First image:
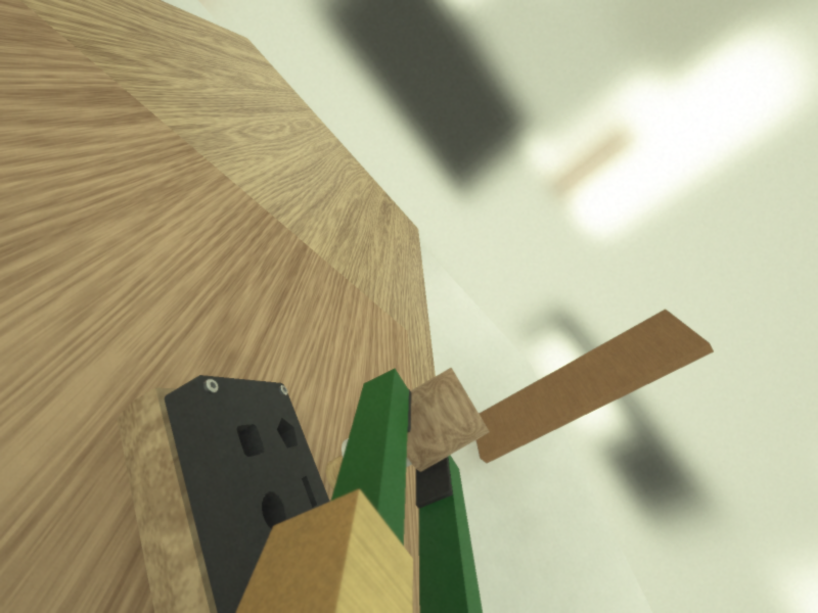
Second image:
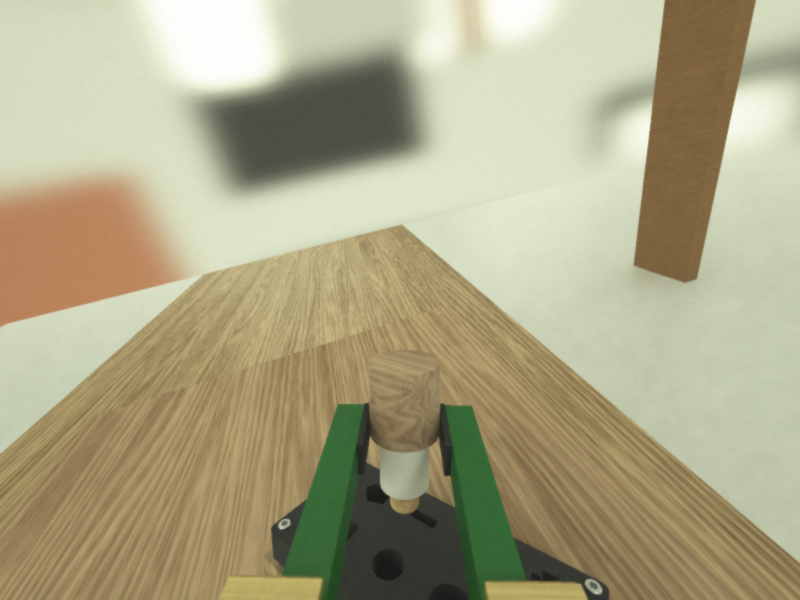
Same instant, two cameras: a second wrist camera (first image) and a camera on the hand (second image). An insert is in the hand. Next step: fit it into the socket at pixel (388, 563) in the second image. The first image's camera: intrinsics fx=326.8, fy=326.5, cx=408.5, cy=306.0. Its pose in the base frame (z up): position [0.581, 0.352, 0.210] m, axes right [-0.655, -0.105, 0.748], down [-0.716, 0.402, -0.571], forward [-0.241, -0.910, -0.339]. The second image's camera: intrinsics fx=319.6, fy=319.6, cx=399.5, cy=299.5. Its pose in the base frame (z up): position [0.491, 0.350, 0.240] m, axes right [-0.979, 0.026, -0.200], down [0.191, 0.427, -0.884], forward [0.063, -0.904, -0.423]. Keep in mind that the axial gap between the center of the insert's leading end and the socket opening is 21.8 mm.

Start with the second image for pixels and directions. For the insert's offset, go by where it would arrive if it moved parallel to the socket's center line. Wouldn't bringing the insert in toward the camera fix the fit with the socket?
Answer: Yes
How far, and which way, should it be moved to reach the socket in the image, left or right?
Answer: 7 mm left
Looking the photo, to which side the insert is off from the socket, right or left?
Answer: Right
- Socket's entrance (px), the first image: x=274, y=510
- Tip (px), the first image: x=333, y=477
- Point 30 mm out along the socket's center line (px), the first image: x=339, y=472
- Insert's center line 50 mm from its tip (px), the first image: x=434, y=419
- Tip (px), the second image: x=404, y=502
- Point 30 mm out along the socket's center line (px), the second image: x=387, y=503
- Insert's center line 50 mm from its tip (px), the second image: x=404, y=400
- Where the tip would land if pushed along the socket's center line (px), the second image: x=404, y=543
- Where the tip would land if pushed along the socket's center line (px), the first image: x=290, y=502
